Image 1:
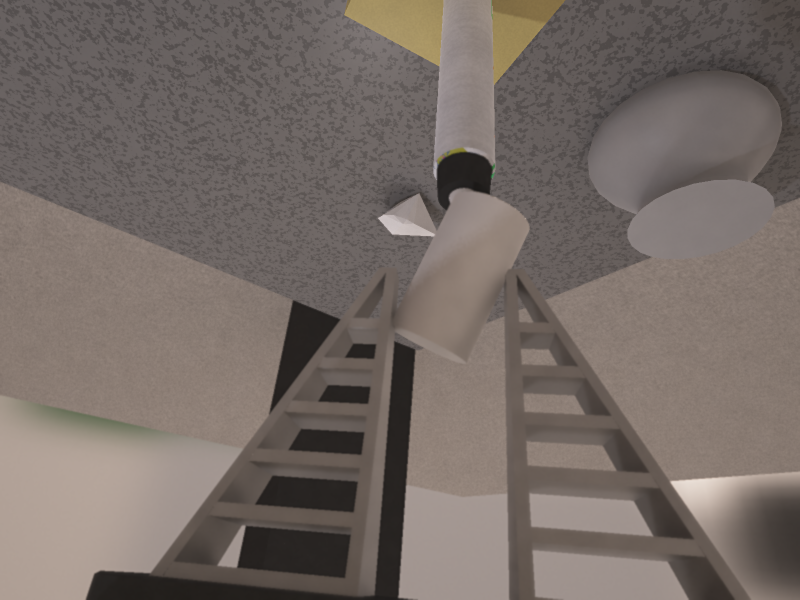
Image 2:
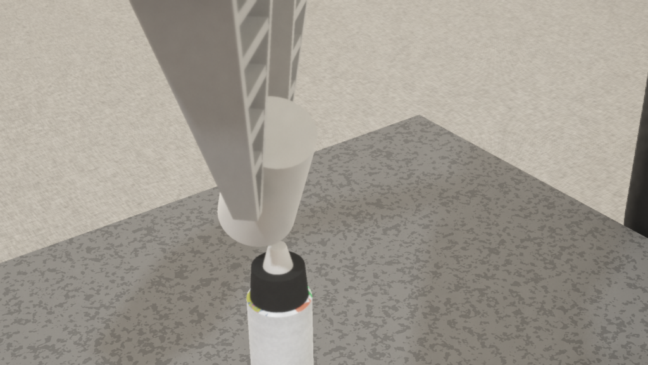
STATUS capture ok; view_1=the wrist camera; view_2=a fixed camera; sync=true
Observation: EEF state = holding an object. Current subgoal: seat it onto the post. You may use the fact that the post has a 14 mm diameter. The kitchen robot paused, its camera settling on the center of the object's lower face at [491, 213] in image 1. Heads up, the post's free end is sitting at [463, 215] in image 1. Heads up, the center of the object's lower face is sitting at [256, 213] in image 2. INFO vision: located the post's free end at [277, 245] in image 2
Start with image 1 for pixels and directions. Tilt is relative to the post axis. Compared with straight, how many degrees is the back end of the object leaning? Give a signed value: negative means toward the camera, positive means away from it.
+15.0°
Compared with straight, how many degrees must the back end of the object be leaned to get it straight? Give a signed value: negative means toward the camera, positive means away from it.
-15.0°
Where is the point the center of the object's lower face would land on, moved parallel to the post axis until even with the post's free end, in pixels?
[491, 198]
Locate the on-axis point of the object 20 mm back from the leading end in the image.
[453, 292]
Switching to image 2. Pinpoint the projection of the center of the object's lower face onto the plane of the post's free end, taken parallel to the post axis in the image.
[257, 228]
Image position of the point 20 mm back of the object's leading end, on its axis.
[266, 166]
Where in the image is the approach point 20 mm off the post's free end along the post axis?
[273, 170]
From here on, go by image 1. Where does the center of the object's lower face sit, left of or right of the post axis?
right
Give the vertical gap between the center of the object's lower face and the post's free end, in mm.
4.3
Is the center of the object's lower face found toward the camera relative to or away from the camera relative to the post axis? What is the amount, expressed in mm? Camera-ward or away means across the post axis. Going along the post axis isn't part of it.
6.0 mm toward
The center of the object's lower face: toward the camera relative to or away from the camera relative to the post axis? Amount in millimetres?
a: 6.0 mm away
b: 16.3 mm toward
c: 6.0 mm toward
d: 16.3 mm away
c
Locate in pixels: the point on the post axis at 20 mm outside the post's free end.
[461, 287]
